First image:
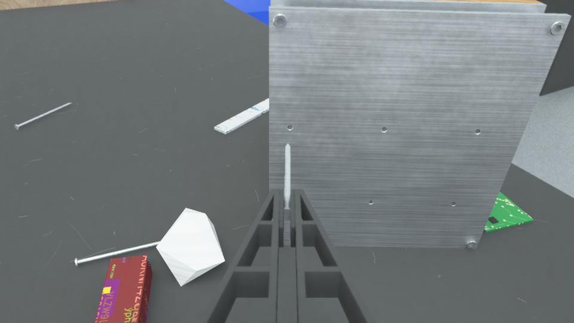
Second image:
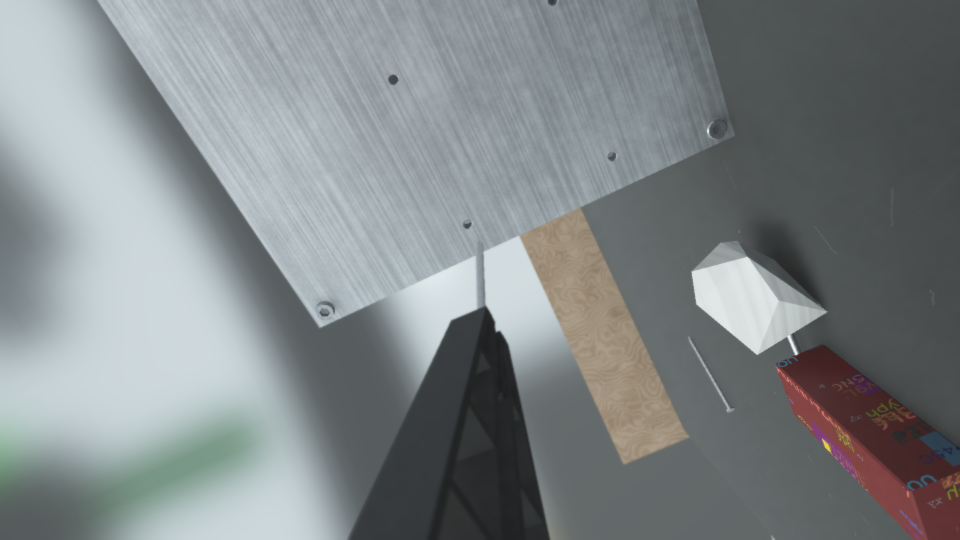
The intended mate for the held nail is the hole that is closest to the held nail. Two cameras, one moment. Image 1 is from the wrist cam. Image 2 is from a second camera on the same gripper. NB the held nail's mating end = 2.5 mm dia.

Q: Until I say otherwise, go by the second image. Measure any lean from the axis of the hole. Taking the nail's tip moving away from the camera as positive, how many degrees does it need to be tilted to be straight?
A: 2°
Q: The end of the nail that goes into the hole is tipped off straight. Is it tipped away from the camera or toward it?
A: toward
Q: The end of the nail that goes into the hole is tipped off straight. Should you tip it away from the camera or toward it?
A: away
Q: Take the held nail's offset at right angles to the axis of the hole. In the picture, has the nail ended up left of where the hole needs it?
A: No
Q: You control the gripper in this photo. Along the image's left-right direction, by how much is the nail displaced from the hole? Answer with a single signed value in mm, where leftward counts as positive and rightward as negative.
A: -2.5 mm
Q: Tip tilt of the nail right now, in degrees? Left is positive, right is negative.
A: -5°
